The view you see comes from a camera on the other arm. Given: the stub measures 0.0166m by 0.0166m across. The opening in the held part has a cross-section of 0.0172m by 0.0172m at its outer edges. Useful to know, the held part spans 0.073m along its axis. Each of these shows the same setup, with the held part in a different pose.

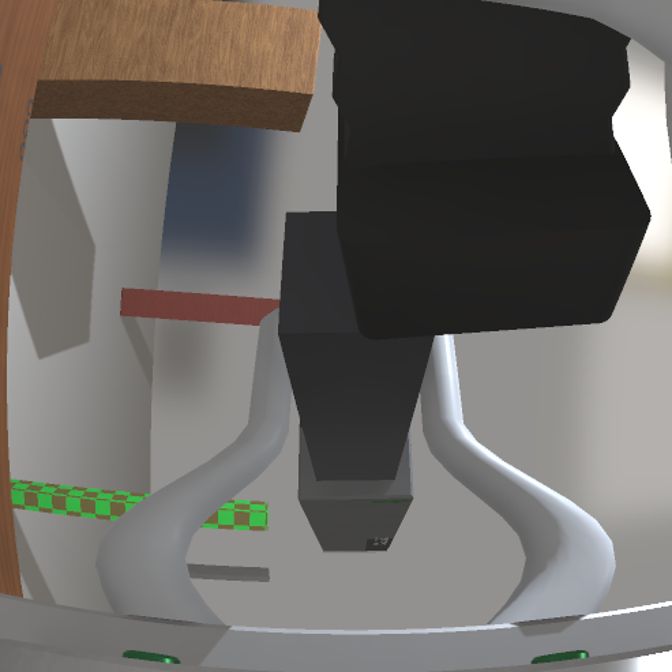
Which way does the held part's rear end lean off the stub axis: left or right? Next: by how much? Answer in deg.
8° left
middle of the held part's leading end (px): (473, 233)
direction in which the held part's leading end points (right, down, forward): [0.12, 0.52, 0.85]

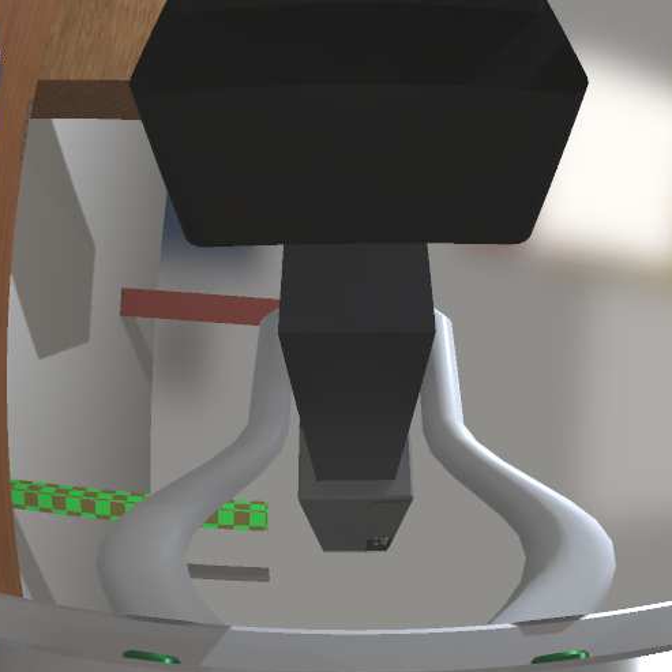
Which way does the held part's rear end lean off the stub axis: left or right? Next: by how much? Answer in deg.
0°
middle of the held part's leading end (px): (356, 126)
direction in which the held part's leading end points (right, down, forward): [0.00, 0.46, 0.89]

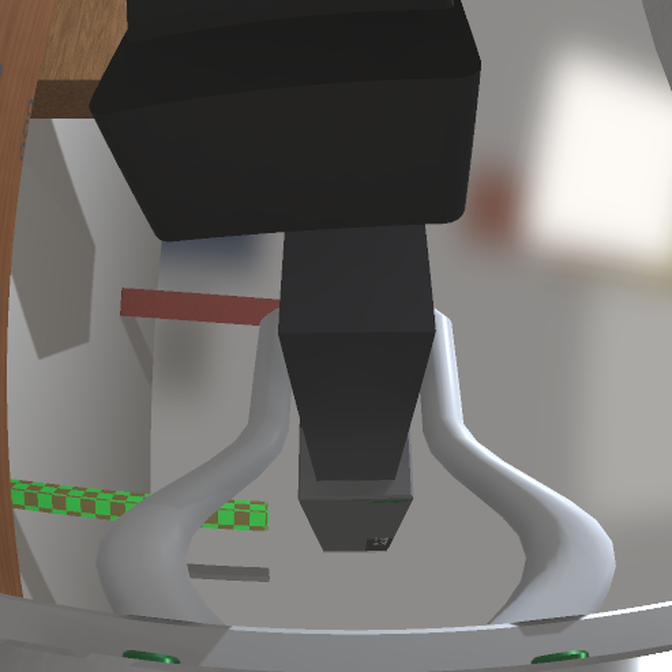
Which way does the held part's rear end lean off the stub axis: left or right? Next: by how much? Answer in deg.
4° left
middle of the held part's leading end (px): (309, 127)
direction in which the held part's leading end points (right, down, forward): [0.07, 0.47, 0.88]

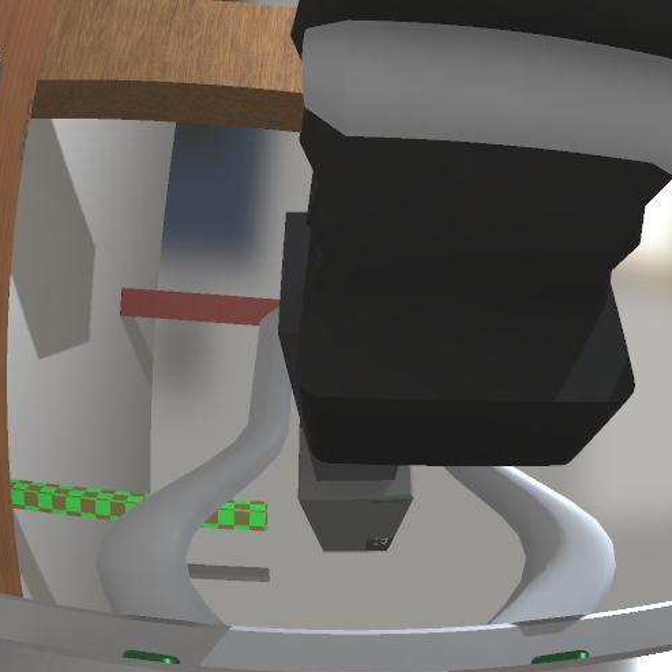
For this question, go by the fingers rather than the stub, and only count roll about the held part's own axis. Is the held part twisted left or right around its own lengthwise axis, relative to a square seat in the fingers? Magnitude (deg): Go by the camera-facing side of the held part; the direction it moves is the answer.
0°
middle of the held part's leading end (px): (442, 348)
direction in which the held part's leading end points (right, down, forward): [0.00, 0.53, 0.85]

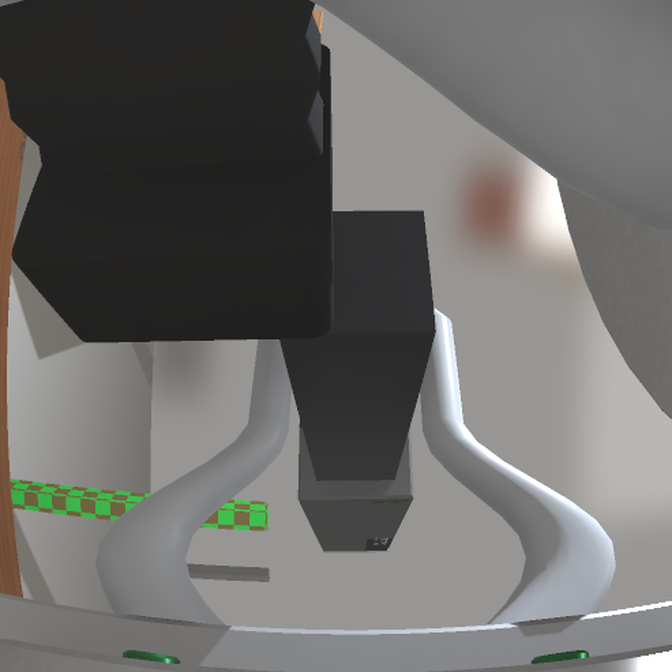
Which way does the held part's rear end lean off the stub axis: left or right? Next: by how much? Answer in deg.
1° right
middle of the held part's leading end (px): (209, 231)
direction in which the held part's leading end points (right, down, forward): [-0.02, 0.43, 0.90]

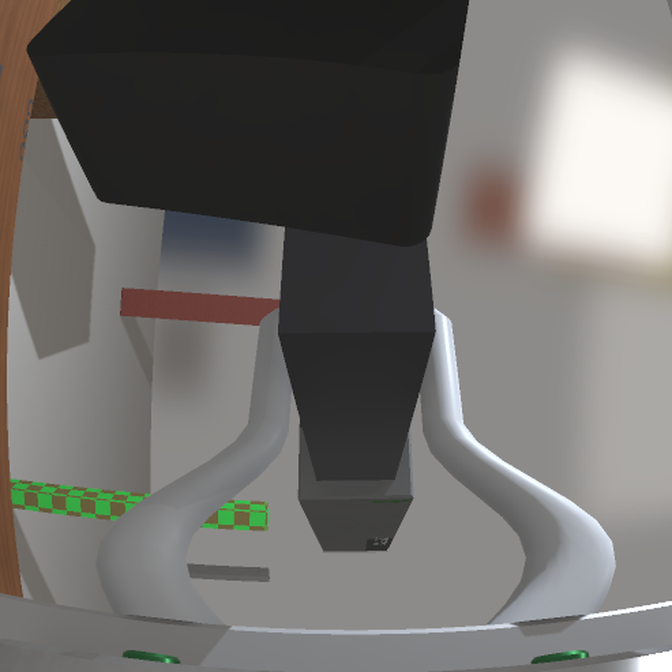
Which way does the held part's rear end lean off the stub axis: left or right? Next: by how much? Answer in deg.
0°
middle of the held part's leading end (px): (292, 107)
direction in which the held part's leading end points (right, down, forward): [0.00, 0.46, 0.89]

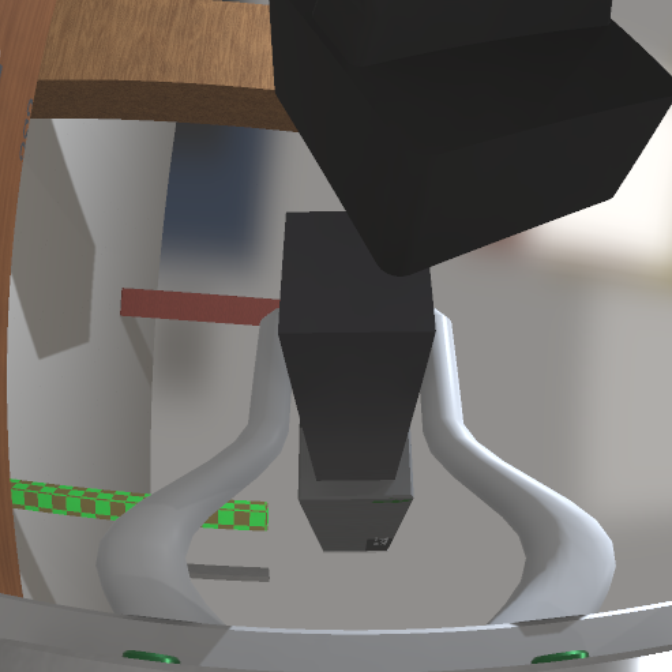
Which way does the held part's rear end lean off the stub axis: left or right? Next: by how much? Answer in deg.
3° right
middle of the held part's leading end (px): (444, 133)
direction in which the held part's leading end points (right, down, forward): [-0.05, 0.41, 0.91]

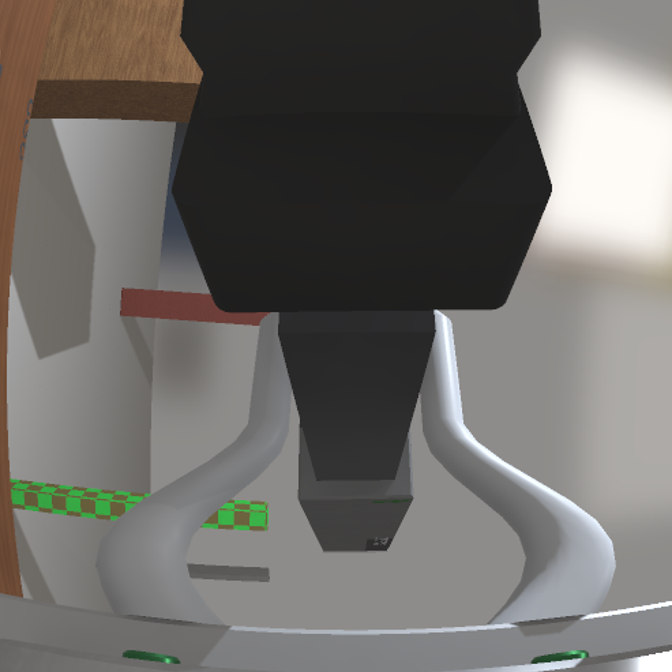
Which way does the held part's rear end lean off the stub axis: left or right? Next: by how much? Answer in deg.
0°
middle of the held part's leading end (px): (358, 198)
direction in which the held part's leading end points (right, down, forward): [0.00, 0.46, 0.89]
